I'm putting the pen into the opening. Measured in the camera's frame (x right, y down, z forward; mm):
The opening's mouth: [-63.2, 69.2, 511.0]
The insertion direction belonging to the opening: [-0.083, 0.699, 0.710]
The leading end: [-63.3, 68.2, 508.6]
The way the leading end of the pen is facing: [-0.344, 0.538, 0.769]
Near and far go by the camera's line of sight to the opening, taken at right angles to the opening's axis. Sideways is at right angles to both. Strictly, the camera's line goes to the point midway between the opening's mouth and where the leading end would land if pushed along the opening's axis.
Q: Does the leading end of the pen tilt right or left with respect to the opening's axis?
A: left
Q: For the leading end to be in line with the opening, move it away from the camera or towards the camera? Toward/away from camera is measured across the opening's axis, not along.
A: away
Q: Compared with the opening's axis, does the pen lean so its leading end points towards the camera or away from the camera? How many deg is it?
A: 11° away
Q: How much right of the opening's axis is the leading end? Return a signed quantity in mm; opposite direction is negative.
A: -0.4
